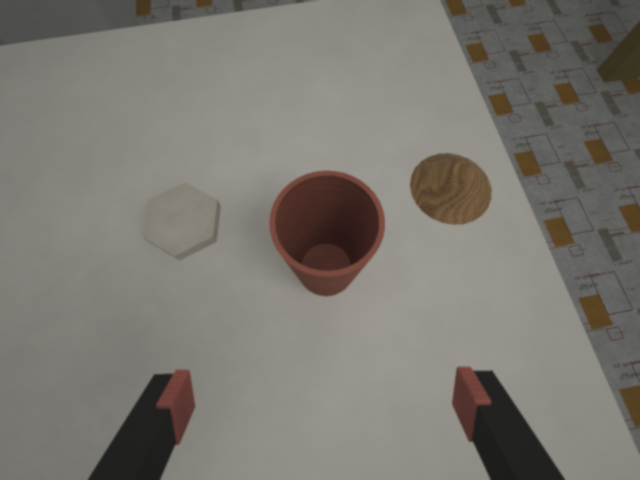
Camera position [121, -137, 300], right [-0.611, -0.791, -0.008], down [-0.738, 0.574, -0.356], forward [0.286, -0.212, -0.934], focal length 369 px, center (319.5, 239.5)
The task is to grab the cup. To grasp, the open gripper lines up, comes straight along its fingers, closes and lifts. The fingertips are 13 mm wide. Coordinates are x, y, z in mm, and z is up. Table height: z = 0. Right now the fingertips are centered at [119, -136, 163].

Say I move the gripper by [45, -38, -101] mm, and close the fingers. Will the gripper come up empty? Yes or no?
Yes

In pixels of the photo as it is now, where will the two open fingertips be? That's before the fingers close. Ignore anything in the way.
[258, 289] and [395, 287]

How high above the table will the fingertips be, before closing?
62 mm
